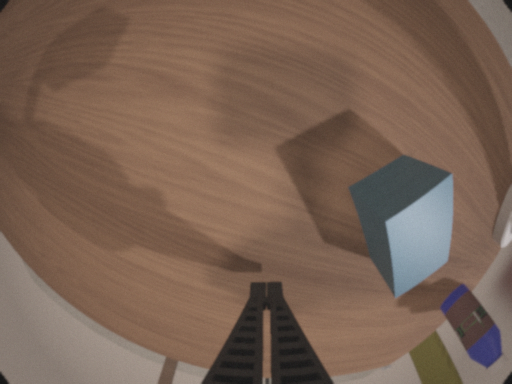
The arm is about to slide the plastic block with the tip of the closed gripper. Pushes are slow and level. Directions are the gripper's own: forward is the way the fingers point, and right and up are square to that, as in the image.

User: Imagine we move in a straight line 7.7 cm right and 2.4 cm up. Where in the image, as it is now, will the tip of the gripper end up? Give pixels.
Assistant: (395, 241)

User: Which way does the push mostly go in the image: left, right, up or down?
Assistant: right

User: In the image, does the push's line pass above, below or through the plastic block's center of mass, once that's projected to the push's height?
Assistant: Below it

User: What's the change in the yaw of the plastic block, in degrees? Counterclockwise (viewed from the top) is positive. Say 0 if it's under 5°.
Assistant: 42

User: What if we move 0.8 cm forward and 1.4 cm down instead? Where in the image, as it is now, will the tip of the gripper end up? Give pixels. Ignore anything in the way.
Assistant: (266, 290)

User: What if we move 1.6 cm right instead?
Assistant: (294, 284)
